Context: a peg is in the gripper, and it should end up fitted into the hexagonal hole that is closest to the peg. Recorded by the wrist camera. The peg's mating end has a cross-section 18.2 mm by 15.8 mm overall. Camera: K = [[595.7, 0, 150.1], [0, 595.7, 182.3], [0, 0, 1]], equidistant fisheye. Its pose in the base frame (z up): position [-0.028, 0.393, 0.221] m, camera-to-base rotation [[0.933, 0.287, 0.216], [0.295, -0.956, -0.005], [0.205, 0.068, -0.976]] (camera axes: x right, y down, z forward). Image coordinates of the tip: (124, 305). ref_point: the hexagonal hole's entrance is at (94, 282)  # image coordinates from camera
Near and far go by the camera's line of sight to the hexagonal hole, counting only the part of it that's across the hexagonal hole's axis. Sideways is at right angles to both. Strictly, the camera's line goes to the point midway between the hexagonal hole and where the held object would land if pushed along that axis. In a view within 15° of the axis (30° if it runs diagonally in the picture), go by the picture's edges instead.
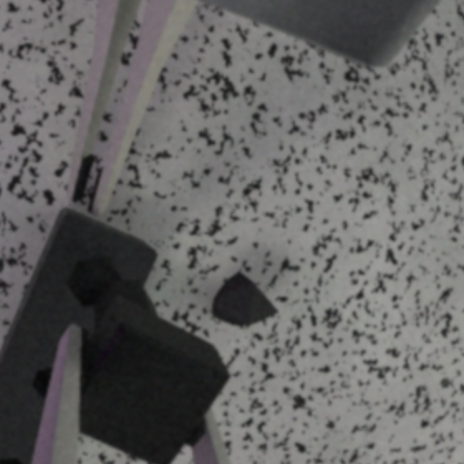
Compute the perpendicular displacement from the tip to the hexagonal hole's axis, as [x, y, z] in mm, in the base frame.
[-5.4, -1.6, 0.0]
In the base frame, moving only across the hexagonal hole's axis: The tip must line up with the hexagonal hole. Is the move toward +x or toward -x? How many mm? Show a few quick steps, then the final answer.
Move to the right ≈ -5.0 mm, along [0.71, 0.70, 0.00]
Move further from the camera ≈ -2.6 mm, along [0.70, -0.71, 0.00]
x: -5.0 × 0.71 + -2.6 × 0.7 = -5.4 mm
So: 5.4 mm -x
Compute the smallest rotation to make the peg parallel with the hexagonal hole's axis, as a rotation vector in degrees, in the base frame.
[-4, 5, 0]
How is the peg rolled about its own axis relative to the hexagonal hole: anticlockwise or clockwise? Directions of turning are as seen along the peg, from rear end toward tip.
Clockwise
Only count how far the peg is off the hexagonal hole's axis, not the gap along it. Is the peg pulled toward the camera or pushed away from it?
pushed
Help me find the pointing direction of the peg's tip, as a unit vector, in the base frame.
[0.08, 0.07, -0.99]
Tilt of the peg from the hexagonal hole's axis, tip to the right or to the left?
Right
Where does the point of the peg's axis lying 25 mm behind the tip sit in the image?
(130, 335)
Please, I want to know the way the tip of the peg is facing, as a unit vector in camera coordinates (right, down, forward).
[-0.11, -0.11, 0.99]
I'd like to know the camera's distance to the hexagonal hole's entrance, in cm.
20.7 cm
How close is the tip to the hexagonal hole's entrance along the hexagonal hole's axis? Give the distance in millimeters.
Hard to tell from nearly end-on: roughly 17 to 38 mm. A look from the side would help.
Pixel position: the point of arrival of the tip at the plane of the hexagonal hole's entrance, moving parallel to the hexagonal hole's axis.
(110, 282)
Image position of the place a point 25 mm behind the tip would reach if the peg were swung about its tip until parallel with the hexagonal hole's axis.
(139, 330)
